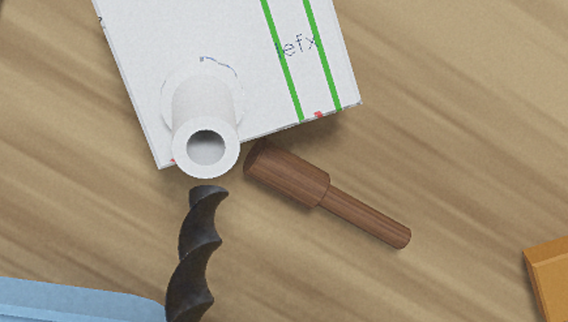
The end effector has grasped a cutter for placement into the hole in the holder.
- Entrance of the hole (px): [205, 147]
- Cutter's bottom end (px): [209, 193]
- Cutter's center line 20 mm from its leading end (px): [196, 263]
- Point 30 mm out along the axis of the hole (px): [212, 239]
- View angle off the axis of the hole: 23 degrees
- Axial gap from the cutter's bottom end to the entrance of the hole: 15.8 mm
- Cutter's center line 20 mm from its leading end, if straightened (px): [214, 263]
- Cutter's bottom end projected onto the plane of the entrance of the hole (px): [205, 148]

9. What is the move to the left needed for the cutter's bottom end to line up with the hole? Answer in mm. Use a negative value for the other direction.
0.0

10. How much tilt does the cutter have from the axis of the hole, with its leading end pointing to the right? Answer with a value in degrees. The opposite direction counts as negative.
6

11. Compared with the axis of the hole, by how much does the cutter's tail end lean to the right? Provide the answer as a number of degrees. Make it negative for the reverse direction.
-6
